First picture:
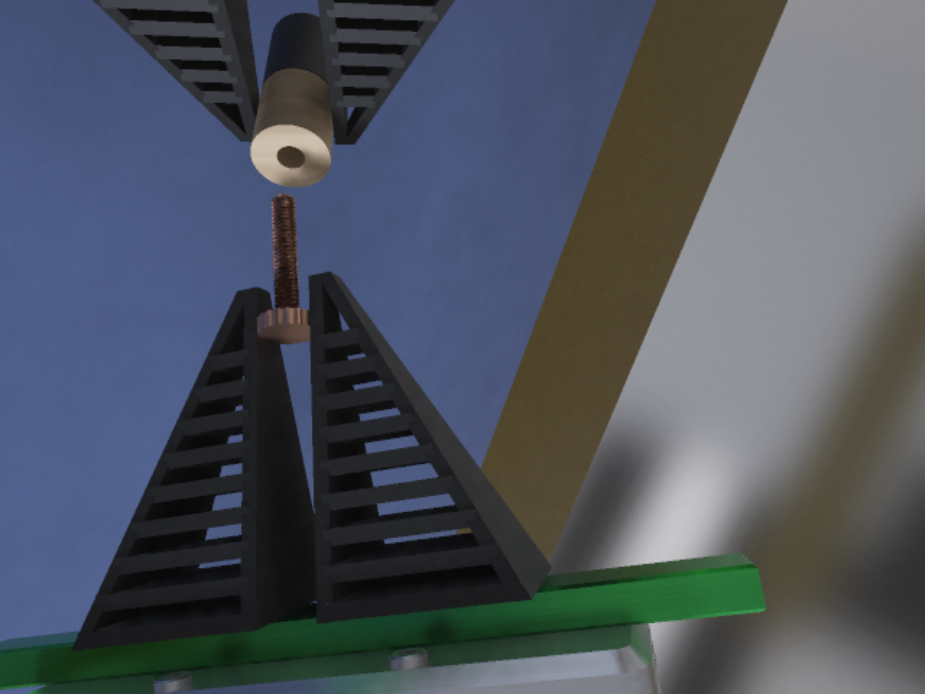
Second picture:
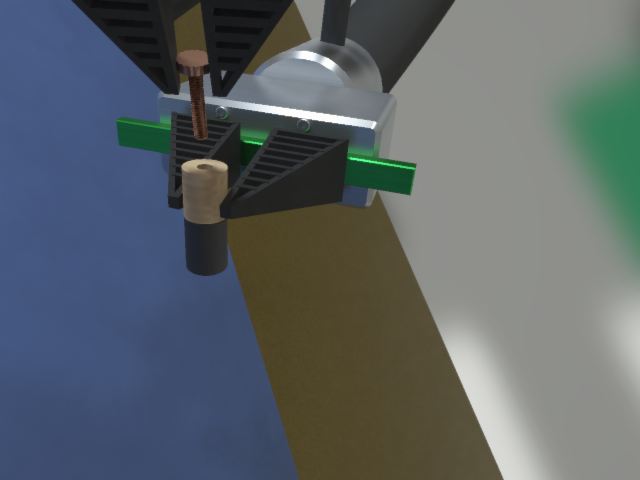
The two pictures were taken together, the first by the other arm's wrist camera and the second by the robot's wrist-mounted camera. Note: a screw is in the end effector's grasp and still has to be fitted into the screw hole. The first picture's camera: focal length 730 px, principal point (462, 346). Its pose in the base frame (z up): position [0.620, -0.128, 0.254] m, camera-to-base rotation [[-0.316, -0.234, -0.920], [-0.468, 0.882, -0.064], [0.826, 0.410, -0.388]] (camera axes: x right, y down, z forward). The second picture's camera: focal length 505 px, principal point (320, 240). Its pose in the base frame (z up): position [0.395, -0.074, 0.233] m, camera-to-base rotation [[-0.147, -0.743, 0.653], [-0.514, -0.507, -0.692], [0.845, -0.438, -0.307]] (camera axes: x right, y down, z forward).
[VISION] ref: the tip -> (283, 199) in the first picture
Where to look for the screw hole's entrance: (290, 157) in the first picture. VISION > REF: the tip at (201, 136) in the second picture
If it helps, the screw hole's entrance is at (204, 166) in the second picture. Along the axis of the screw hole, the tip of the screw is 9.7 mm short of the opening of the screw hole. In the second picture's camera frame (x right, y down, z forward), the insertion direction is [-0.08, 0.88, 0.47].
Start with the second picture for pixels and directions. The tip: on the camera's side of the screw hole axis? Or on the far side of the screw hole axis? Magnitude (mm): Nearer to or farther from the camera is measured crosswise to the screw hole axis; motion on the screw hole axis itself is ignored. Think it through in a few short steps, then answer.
The second picture: tip at (201, 136), screw hole at (204, 166)
The first picture: tip at (283, 199), screw hole at (290, 157)
Let g be the gap along the axis, d the offset away from the second picture's camera, and s the offset to the right in the second picture
s ≈ -0.9 mm
In the second picture it looks 8.9 mm out along the axis: 0.94 g + 0.35 d = 8.9
In the first picture it looks 7.1 mm out along the axis: 0.65 g - 0.6 d - 0.47 s = 7.1
Solving: g = 9.7 mm, d = -0.6 mm
Answer: 0.6 mm to the camera's side
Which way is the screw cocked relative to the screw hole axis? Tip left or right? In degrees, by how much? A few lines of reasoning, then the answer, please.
Tip at (201, 136)
20 mm back along its center line: (195, 74)
If it were straight, that would be at (199, 66)
The difference has a component of 4.0 px left
At about 3.75 px/mm, that's 4.0 / 3.75 = 1.1 mm
Its rear end leans asin(1.1 / 20) = 3° that way, so its tip points right
Answer: 3° right
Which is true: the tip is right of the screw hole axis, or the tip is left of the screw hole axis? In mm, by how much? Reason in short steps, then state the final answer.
Tip at (201, 136), screw hole at (204, 166)
Gap along the axis ≈ 9.7 mm
Pushed straight in, it lands at (201, 167)
Its miss has a component of 3.0 px left
Scale that way ≈ 3.34 px/mm
Offset = 3.0 / 3.34 = 0.9 mm
Answer: 0.9 mm left
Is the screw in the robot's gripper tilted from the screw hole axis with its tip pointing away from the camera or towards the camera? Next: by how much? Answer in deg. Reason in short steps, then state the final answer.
If it were straight, the screw would be seen about 73° from end-on
It's seen about 56° from end-on
Its rear end leans 73 - 56 = 17° towards the camera, so its tip points away from the camera
Answer: 17° away
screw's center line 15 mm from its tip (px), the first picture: (286, 279)
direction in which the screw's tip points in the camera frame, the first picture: [-0.11, -0.94, 0.32]
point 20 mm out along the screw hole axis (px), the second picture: (203, 101)
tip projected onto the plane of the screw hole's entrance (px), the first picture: (288, 161)
